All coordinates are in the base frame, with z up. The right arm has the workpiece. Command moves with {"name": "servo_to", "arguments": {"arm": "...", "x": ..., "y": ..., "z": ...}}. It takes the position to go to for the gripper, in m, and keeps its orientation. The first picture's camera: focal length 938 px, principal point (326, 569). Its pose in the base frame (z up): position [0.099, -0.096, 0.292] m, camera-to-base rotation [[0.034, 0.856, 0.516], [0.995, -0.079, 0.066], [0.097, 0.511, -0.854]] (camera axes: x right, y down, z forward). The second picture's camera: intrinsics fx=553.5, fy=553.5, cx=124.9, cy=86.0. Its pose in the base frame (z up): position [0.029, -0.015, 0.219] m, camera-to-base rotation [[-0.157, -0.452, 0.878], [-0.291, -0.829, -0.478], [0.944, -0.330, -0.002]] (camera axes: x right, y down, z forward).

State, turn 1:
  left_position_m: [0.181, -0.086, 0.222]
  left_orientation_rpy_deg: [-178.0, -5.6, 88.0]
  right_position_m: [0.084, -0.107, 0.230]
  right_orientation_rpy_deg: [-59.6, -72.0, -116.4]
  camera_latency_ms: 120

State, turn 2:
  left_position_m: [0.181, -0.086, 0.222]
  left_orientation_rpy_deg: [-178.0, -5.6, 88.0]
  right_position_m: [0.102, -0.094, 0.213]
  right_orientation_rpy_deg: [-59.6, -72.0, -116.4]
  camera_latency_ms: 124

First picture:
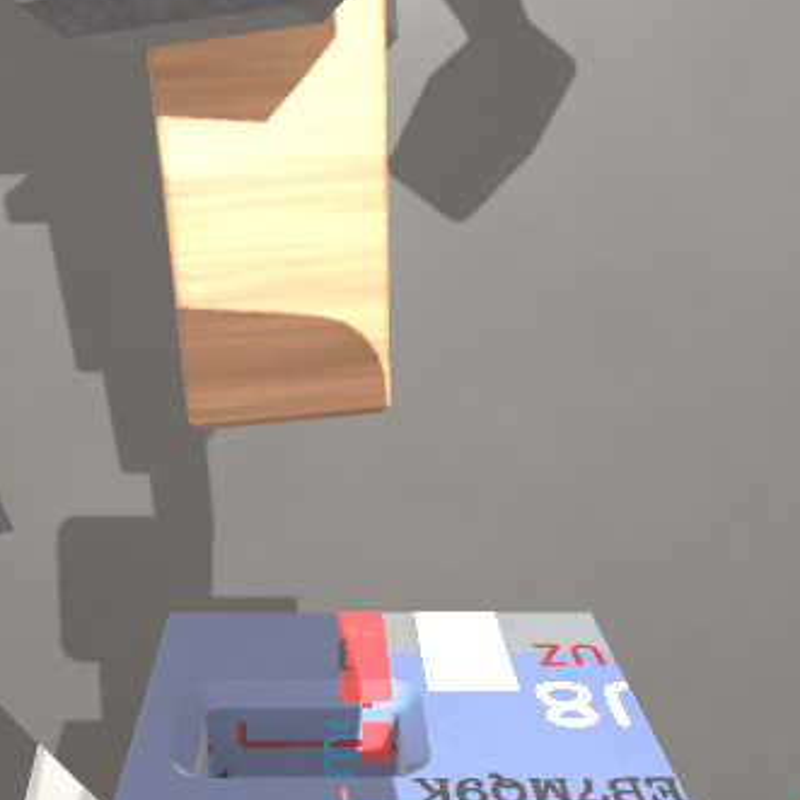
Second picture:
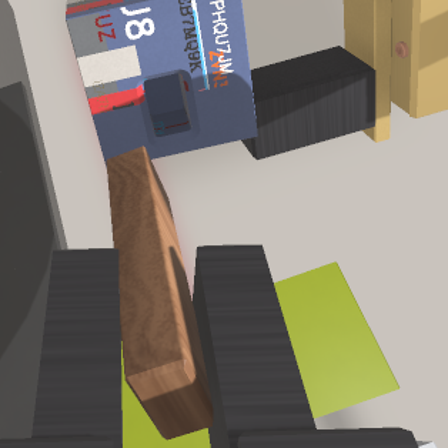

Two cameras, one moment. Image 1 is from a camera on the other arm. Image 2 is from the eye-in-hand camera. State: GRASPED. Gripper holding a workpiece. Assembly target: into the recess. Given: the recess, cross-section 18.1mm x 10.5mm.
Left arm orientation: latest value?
[-178.0, -5.6, 88.0]
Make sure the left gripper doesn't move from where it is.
{"name": "servo_to", "arguments": {"arm": "left", "x": 0.181, "y": -0.086, "z": 0.222}}
